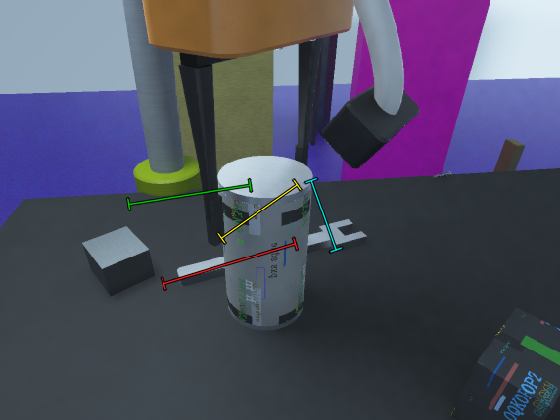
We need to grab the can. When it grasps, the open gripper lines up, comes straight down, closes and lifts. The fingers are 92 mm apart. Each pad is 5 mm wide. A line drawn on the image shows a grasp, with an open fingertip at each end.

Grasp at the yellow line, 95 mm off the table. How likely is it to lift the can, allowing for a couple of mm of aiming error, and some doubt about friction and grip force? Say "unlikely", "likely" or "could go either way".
likely
